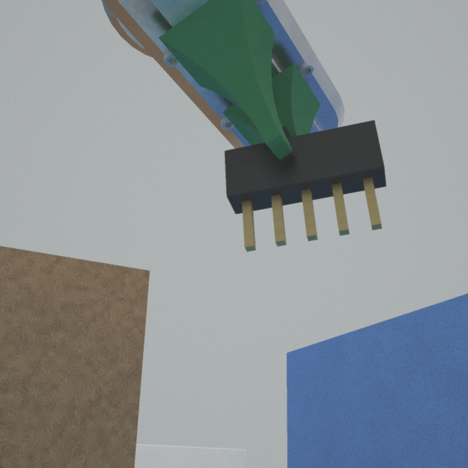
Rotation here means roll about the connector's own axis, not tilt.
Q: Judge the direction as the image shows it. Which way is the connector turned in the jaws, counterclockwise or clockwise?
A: clockwise
